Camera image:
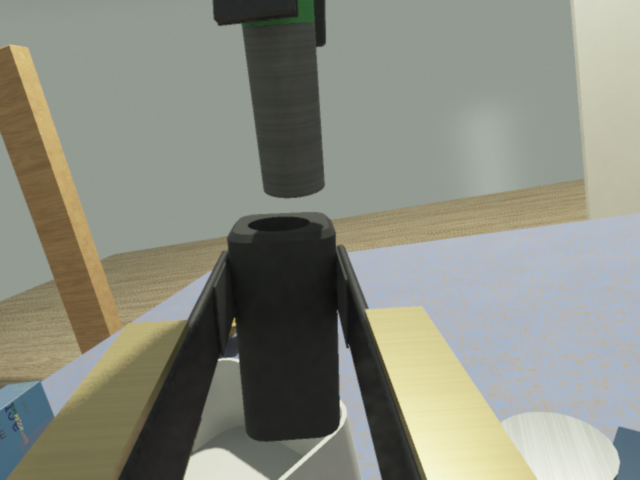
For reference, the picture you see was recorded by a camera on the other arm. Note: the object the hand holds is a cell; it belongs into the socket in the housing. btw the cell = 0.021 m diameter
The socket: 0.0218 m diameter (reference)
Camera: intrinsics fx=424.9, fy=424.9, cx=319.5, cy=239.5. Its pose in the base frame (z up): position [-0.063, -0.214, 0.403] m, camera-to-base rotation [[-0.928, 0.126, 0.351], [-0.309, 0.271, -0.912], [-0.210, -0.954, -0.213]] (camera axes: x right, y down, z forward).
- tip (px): (294, 187)
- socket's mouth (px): (279, 223)
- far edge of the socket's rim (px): (279, 216)
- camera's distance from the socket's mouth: 14.9 cm
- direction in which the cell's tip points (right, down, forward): [0.07, 0.89, 0.45]
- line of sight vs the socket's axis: 76.6°

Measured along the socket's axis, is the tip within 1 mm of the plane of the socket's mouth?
no
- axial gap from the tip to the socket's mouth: 12.3 mm
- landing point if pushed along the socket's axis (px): (296, 222)
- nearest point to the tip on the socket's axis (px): (276, 188)

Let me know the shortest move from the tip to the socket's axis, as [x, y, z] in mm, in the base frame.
[5.5, 2.1, 1.0]

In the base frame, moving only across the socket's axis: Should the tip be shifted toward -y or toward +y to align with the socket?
+y

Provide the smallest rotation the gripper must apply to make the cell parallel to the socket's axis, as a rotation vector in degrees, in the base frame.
[11, 2, 2]

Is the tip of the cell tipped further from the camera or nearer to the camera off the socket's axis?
further
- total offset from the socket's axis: 5.9 mm
